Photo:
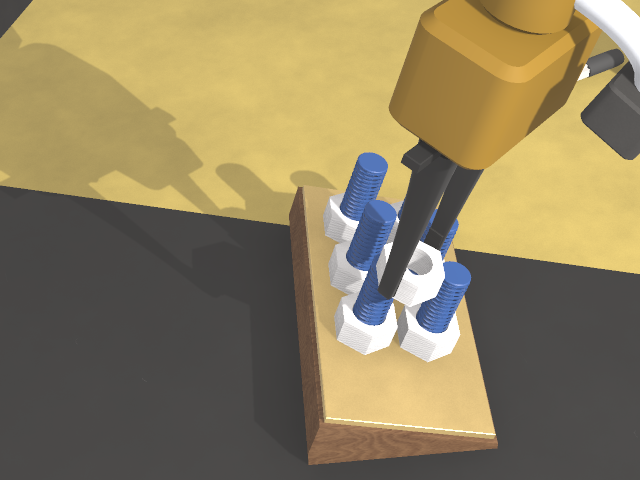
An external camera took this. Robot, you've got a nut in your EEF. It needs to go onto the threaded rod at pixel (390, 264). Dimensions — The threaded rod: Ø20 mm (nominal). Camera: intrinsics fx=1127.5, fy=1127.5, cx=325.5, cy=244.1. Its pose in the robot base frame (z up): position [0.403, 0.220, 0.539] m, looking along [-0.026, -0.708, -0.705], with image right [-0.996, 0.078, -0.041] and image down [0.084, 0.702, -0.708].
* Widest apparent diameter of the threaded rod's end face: 33 px
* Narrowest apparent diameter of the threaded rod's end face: 21 px
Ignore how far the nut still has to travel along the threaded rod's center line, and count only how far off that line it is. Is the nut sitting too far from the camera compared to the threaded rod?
No
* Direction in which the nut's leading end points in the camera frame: [-0.23, 0.67, 0.70]
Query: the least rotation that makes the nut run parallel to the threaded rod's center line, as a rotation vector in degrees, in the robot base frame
[2, -2, 1]
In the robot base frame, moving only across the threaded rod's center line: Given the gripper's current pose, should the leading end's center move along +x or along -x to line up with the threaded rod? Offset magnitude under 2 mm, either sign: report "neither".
+x
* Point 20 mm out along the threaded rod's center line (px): (401, 238)
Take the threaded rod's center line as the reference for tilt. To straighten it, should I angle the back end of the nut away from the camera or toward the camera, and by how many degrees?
Away from the camera, 3 degrees
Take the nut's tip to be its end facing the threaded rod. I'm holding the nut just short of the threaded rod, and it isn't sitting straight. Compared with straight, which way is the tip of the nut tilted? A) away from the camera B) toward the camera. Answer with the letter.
A
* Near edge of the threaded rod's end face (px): (385, 274)
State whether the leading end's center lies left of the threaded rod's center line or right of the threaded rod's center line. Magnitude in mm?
Right, 12 mm
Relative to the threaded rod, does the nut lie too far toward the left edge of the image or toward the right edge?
It lies too far toward the right edge.
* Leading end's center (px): (405, 281)
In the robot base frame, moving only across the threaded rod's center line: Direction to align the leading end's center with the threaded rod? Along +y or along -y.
-y
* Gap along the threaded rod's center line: 2 mm
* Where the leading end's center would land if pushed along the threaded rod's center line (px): (404, 284)
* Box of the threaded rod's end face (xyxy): [374, 252, 405, 275]
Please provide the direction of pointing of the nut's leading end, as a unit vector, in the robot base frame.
[0.27, -0.04, -0.96]
